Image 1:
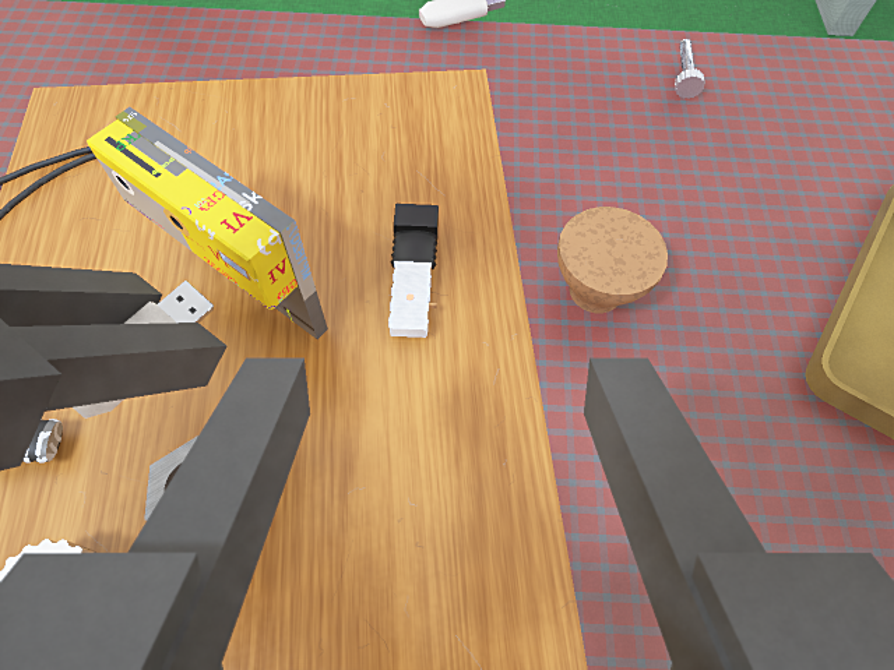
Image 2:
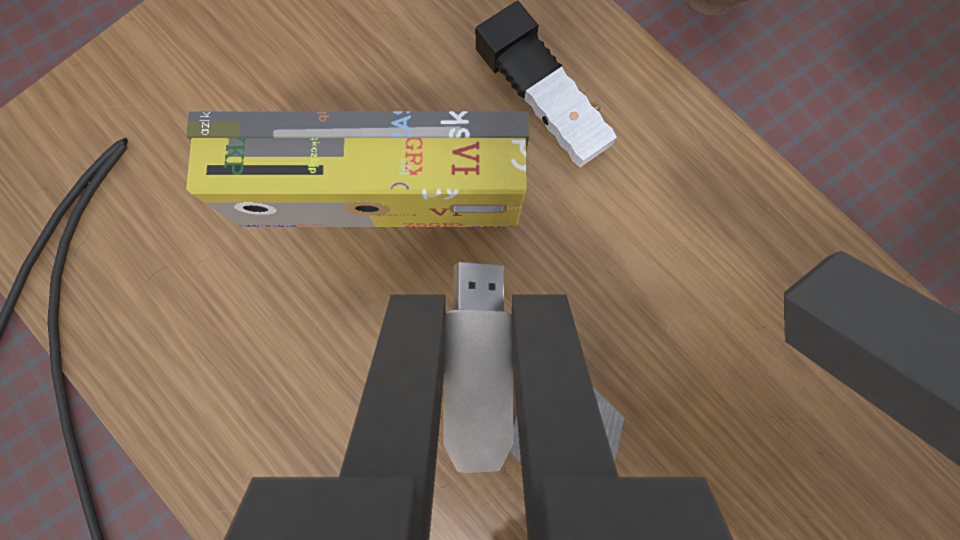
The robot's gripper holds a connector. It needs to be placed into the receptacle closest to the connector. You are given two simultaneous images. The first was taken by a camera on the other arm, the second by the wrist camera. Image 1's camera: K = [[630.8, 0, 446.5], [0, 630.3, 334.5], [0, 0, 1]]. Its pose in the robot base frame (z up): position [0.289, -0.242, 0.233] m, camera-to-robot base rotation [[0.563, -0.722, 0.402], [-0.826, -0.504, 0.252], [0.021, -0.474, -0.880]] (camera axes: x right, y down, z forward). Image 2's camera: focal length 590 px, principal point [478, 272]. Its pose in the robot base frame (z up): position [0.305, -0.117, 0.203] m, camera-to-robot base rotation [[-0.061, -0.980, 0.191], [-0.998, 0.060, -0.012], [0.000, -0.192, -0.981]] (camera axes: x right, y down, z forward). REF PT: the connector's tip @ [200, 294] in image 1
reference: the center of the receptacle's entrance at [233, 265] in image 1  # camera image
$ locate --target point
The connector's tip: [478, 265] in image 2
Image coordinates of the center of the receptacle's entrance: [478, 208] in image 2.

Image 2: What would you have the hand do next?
Twist the connector 21 degrees anticlockwise, as seen from its back end. Then push it straight in.
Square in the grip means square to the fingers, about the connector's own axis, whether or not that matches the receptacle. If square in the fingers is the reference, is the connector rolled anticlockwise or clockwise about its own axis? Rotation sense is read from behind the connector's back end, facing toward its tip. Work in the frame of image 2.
clockwise
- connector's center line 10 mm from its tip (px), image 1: [176, 315]
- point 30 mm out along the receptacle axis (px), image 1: [162, 327]
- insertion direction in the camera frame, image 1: [0.61, -0.69, 0.39]
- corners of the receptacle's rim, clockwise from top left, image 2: [453, 205], [503, 205], [502, 211], [454, 211]
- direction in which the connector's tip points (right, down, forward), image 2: [0.00, -0.98, 0.19]
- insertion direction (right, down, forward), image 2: [0.00, -0.98, 0.19]
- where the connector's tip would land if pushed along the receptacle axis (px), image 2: [478, 208]
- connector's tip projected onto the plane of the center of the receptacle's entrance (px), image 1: [234, 265]
